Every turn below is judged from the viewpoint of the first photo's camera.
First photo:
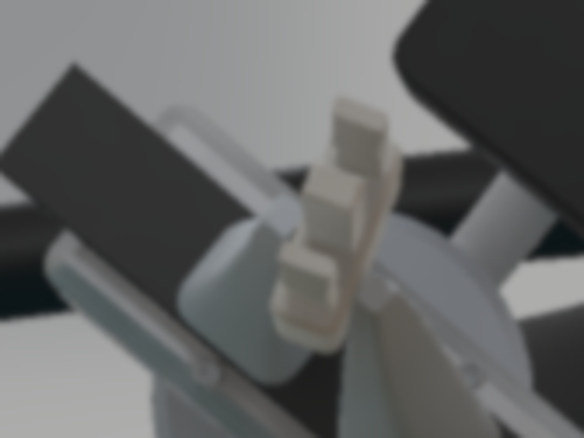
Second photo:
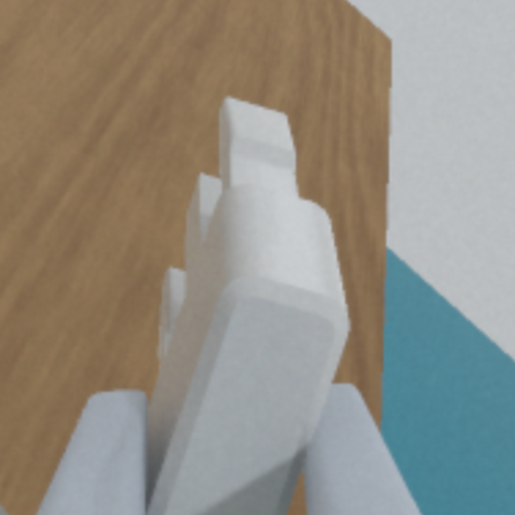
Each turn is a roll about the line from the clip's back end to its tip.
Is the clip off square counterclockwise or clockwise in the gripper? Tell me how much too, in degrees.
Counterclockwise, 19.1 deg

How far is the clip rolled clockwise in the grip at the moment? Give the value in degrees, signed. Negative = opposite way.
-19.1
